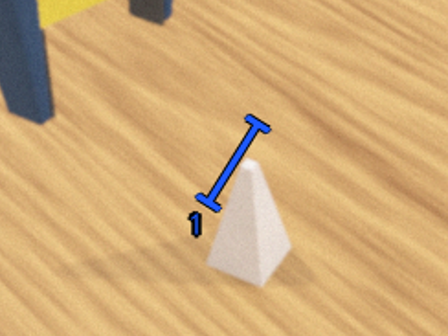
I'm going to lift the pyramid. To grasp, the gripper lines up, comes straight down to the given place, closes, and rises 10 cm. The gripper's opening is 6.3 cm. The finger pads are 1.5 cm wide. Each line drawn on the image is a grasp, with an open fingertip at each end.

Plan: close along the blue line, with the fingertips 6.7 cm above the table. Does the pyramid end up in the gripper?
No
